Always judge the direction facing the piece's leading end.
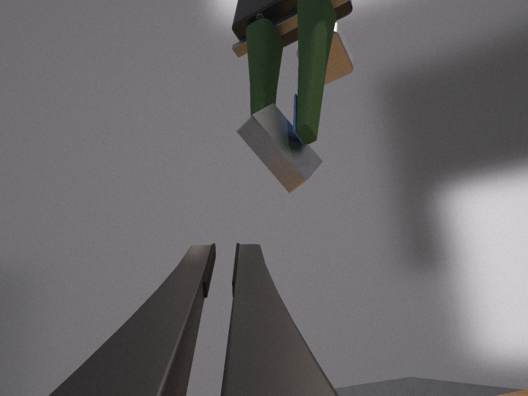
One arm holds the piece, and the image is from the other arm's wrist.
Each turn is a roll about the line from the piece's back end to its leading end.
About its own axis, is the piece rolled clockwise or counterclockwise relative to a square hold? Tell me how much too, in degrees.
19° counterclockwise
